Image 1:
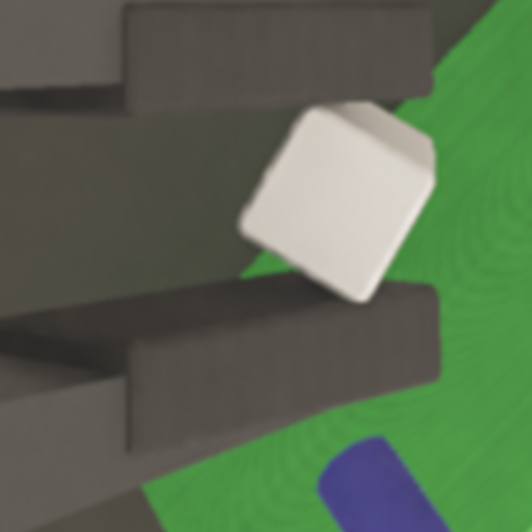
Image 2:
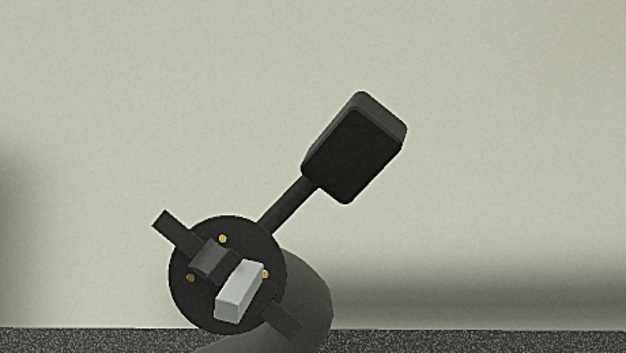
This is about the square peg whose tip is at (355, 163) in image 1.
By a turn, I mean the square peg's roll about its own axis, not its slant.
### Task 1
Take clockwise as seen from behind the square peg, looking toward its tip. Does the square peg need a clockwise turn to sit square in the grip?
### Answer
No
